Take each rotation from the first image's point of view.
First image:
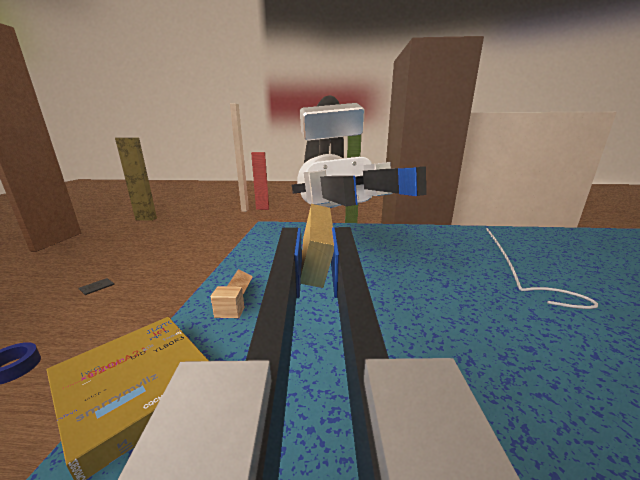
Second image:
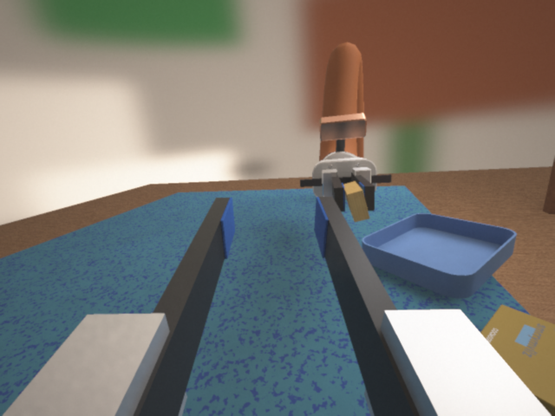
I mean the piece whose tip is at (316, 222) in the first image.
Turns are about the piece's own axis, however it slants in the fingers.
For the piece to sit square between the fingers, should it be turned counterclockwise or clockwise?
counterclockwise

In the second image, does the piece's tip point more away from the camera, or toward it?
toward

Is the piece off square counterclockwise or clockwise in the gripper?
clockwise
